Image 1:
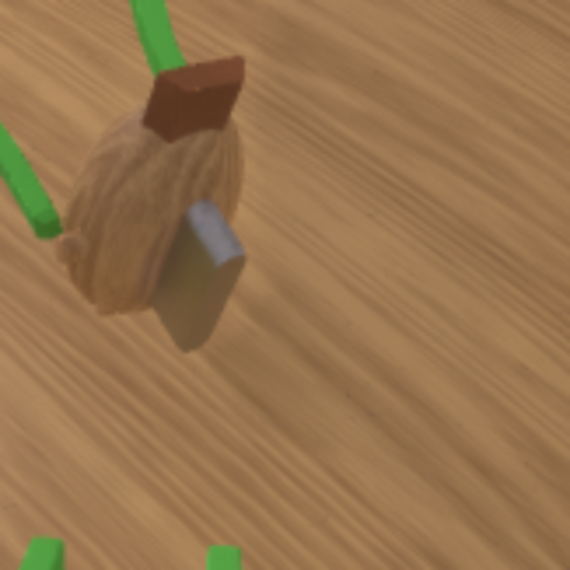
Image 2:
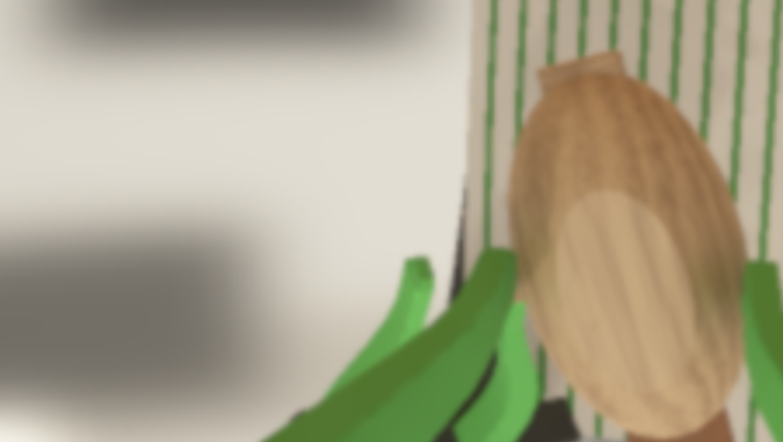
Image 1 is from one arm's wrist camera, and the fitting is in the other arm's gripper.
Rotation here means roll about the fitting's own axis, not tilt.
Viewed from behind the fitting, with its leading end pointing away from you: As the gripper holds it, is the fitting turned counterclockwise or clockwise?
Counterclockwise

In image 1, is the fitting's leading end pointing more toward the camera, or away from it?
Toward
